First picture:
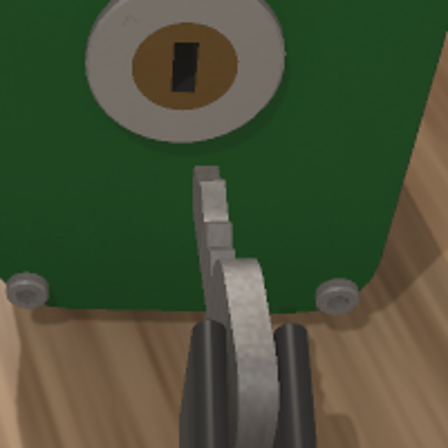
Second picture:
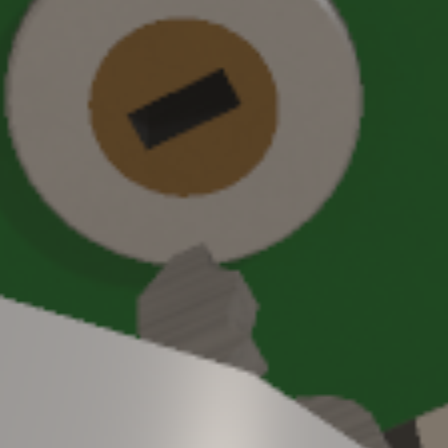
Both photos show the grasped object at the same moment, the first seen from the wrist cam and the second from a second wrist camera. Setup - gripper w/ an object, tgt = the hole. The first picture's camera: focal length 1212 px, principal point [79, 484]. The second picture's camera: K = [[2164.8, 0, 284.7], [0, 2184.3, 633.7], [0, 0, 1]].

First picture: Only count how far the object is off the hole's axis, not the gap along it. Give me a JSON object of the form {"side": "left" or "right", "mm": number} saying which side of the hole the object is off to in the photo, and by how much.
{"side": "right", "mm": 2.2}

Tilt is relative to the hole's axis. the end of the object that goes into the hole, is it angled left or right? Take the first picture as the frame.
left

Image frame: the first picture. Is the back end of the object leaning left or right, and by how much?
Right, 5°
